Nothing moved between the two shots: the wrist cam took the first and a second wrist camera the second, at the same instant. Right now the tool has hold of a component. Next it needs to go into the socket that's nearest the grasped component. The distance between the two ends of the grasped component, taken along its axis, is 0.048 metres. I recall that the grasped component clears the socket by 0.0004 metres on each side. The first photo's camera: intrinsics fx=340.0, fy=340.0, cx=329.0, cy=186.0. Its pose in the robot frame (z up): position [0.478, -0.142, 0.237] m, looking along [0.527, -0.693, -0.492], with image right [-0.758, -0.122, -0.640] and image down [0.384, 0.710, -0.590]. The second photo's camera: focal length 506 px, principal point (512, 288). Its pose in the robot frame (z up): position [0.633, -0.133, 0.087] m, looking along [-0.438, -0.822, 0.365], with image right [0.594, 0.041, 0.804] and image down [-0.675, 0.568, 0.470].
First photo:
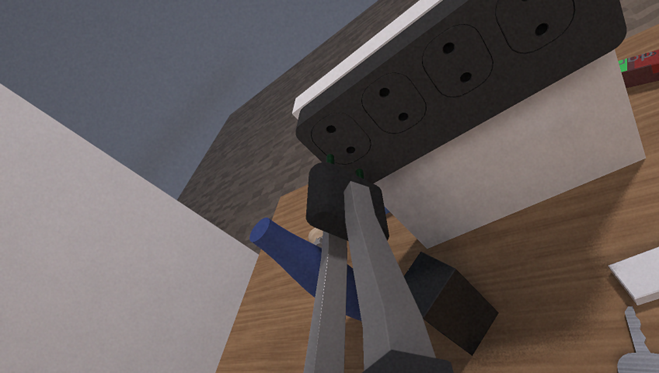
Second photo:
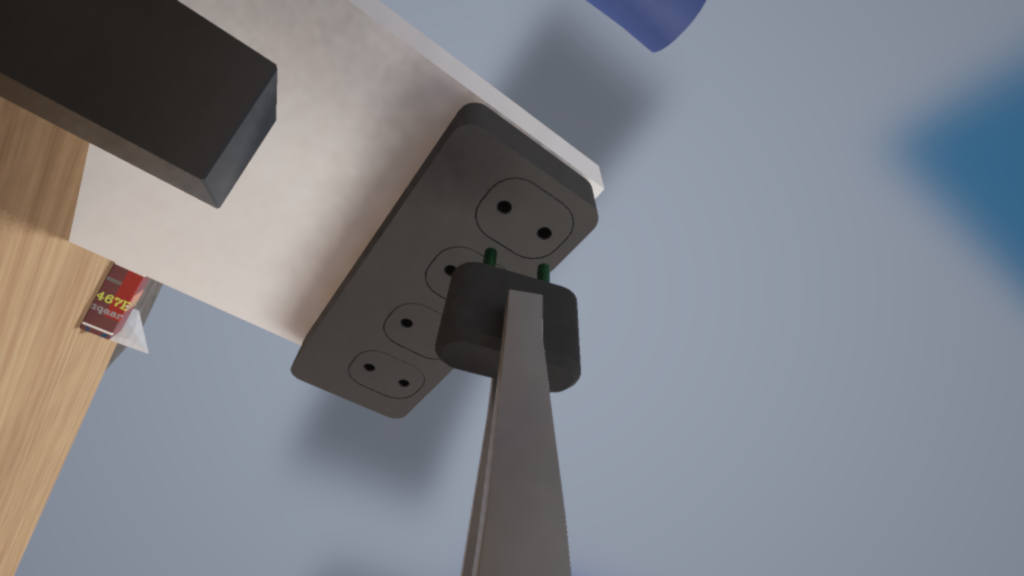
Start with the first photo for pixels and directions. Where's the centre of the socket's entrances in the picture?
(341, 140)

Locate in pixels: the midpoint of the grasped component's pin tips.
(345, 164)

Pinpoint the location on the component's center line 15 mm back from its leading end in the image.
(346, 181)

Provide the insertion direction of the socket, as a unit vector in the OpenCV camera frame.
[0.04, -0.67, 0.74]

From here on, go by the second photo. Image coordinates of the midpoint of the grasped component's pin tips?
(517, 259)

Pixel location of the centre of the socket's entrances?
(524, 220)

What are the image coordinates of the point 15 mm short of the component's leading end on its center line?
(515, 287)

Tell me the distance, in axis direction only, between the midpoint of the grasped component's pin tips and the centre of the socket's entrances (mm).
23 mm

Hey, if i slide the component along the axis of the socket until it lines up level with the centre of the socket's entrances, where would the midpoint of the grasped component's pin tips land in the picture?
(518, 222)

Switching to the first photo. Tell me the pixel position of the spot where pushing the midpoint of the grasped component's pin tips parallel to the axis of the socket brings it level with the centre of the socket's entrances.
(345, 139)

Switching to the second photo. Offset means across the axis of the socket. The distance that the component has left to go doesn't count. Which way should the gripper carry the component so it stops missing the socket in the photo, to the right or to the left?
It should carry it to the right.

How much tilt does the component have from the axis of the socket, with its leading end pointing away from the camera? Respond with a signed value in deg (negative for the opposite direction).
-1

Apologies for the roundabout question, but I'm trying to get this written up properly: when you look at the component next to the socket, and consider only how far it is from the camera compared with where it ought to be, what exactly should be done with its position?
Move it closer to the camera

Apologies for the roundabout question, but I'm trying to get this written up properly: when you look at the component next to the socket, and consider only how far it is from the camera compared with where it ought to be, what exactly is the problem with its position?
It's too far from the camera

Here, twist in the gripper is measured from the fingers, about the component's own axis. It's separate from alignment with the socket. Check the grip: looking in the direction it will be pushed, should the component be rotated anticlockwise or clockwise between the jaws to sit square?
It should be rotated anticlockwise between the jaws.

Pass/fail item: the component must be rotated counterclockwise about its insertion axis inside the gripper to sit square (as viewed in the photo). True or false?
True

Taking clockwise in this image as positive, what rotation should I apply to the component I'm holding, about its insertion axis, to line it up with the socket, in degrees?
+19°

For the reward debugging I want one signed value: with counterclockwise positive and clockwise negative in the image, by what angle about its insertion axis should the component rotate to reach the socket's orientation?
-19°

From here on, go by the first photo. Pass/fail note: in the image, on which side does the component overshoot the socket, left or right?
Right

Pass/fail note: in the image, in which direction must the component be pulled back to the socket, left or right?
Left
